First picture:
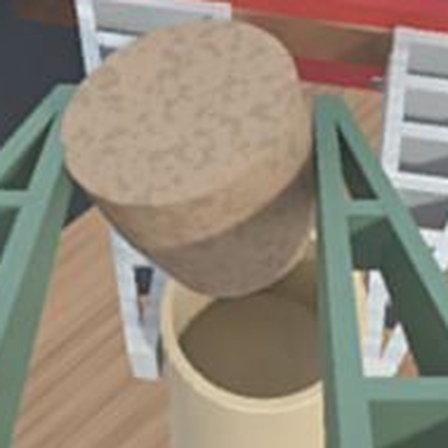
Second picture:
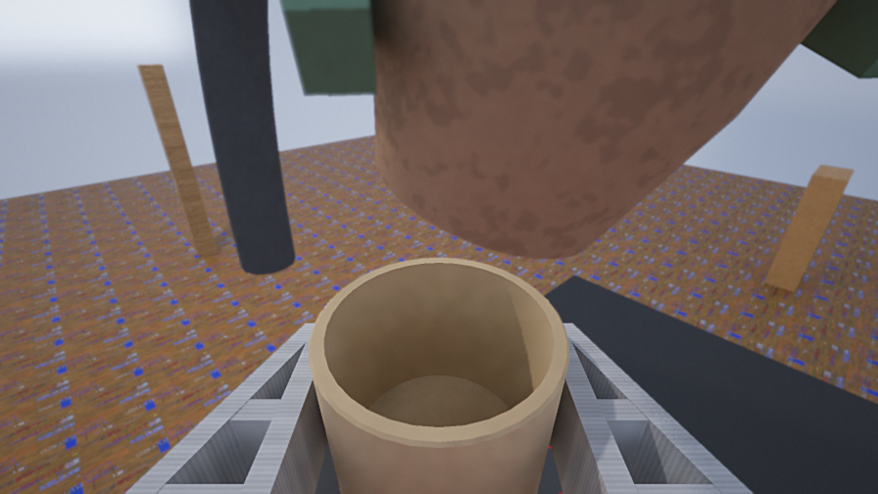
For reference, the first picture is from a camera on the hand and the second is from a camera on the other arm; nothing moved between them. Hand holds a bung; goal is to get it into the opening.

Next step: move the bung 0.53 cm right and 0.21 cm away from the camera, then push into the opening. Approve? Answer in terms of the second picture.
No. That move goes the wrong way. Swing the bung's tail end 17 degrees left and 4 degrees away from the camera, pivoting on its leading end. Shift the bung 0.53 cm left and 0.21 cm away from the camera. Then push it straight in.
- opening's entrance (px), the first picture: (264, 308)
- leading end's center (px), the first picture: (237, 229)
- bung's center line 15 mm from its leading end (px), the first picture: (208, 168)
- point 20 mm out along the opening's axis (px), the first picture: (268, 254)
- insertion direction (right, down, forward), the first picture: [-0.08, 0.57, 0.82]
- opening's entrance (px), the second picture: (439, 325)
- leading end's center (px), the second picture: (488, 182)
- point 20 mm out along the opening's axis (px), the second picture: (439, 192)
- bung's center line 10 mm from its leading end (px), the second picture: (529, 87)
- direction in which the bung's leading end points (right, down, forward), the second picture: [-0.29, 0.76, 0.58]
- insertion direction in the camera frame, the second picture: [0.00, 0.85, 0.52]
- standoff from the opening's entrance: 2.21 cm
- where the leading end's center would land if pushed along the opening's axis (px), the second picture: (477, 338)
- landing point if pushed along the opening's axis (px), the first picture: (236, 290)
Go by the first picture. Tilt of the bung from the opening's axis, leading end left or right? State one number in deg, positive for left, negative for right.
-16
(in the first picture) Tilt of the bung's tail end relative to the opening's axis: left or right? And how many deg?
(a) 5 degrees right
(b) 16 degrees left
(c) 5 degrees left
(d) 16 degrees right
b
